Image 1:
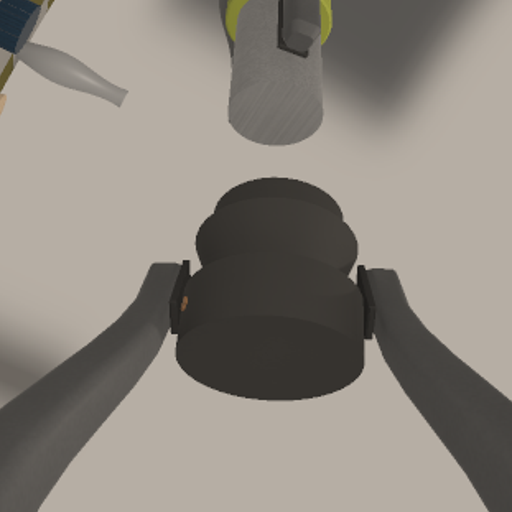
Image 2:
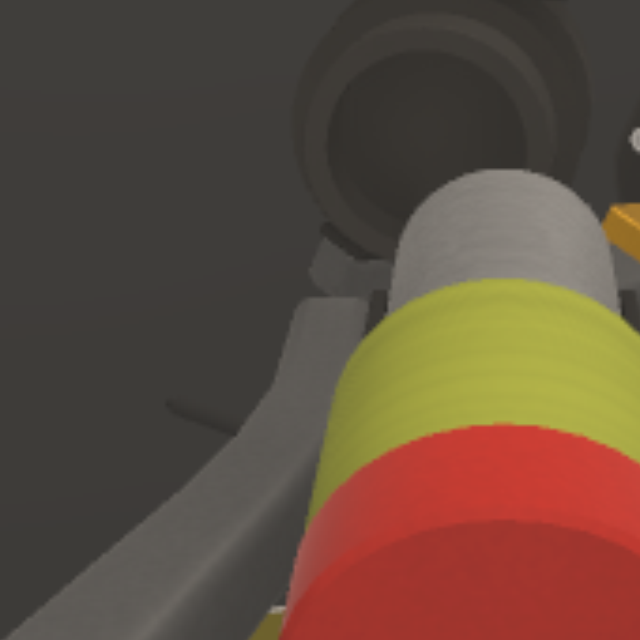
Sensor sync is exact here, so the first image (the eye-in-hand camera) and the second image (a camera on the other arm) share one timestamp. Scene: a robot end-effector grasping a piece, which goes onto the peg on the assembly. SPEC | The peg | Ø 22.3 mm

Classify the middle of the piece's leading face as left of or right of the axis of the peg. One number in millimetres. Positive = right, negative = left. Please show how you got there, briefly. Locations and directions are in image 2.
Leading end at (425, 149), peg at (503, 270)
Gap along the axis ≈ 22.6 mm
Pushed straight on, it lands at (414, 219)
Its miss has a component of 92.5 px left
Scale that way ≈ 9.77 px/mm
Offset = 92.5 / 9.77 = 9.5 mm
=> -9.5
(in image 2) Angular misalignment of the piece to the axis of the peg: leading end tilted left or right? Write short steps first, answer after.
Leading end at (425, 149)
30 mm back along its center line: (454, 94)
If it were straight, that would be at (436, 79)
The difference has a component of 19.0 px right
At about 7.38 px/mm, that's 19.0 / 7.38 = 2.6 mm
Its rear end leans asin(2.6 / 30) = 5° that way, so its leading end points left
=> Left
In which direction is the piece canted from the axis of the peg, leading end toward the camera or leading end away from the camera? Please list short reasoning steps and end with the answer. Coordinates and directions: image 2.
Leading end at (425, 149)
30 mm back along its center line: (454, 94)
If it were straight, that would be at (436, 79)
The difference has a component of 13.0 px away from the camera
At about 7.06 px/mm, that's 13.0 / 7.06 = 1.8 mm
Its rear end leans asin(1.8 / 30) = 3° that way, so its leading end points toward the camera
=> Toward
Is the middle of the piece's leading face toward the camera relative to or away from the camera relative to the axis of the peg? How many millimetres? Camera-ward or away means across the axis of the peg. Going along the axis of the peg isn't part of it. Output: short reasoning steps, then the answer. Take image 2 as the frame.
Image 2: leading end at (425, 149), peg at (503, 270)
Image 1: leading end at (278, 220), peg at (275, 115)
Let g be the gap along the axis, d the offset away from image 2's camera, and s the offset to the right in image 2
s ≈ -9.5 mm
In image 2 it looks 14.1 mm out along the axis: 0.39 g - 0.92 d - 0.07 s = 14.1
In image 1 it looks 23.8 mm out along the axis: 0.73 g - 0.23 d - 0.64 s = 23.8
Solving: g = 22.7 mm, d = -5.0 mm
=> 5.0 mm toward
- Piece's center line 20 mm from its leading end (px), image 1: (273, 295)
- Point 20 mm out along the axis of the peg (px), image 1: (273, 183)
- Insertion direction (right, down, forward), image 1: [0.02, -0.88, 0.47]
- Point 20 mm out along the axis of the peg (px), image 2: (503, 202)
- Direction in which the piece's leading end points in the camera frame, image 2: [-0.08, 0.38, -0.92]
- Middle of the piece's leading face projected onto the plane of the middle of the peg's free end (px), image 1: (280, 144)
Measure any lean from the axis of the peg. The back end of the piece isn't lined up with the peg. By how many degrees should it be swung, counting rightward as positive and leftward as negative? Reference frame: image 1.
+2°
